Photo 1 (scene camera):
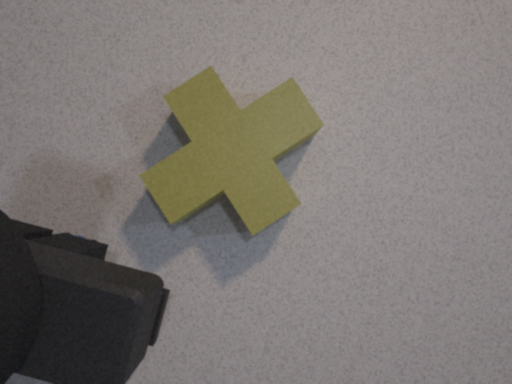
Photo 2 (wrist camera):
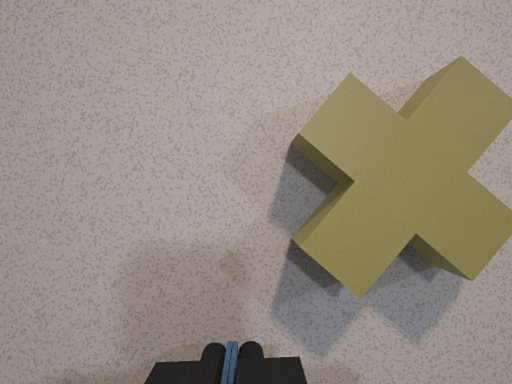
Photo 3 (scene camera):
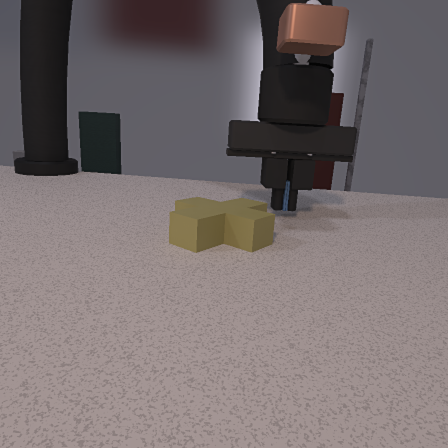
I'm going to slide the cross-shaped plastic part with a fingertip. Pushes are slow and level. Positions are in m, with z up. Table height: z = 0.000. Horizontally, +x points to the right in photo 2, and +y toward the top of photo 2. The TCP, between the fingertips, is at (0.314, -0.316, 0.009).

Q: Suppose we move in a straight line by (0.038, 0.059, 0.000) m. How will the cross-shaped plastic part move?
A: It slides, and turns clockwise by about 5° (seen from above).

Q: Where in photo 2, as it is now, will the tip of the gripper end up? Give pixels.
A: (332, 212)

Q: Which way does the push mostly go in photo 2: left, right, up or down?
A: up

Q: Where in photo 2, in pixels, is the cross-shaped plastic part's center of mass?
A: (396, 178)
